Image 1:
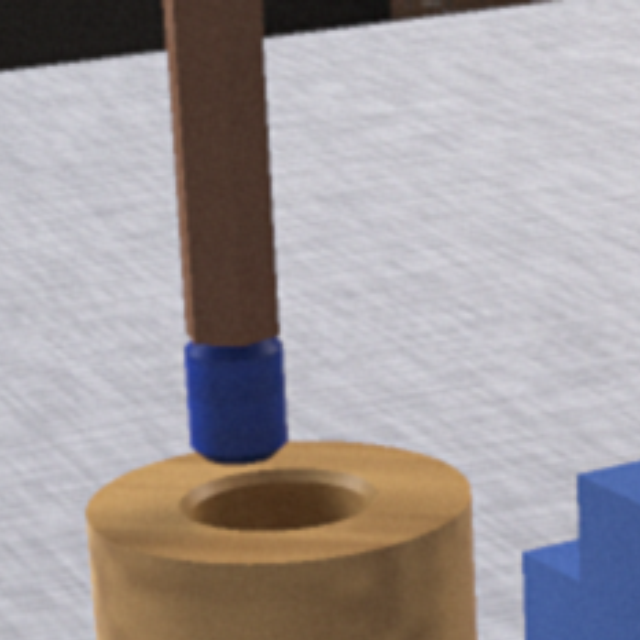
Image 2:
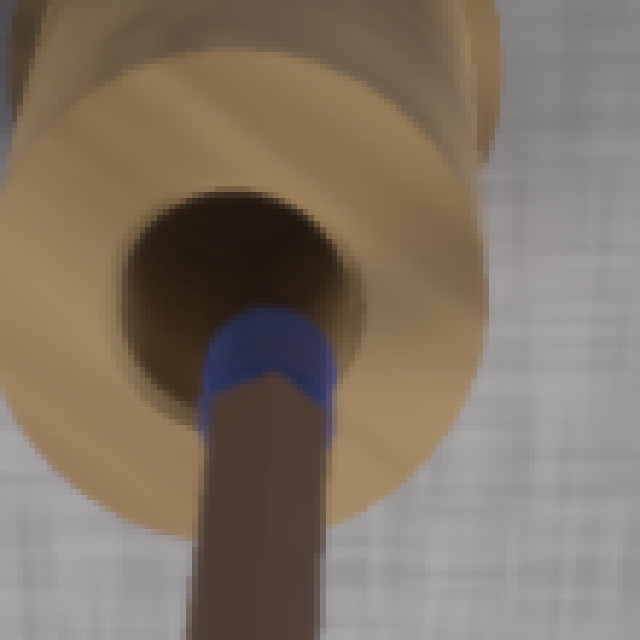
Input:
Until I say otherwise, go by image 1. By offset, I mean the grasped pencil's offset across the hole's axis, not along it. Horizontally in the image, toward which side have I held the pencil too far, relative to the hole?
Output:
The left.

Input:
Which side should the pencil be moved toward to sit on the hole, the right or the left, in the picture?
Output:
right

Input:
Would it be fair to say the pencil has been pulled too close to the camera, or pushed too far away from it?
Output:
pushed

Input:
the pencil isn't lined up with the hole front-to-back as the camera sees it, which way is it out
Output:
back, away from the camera
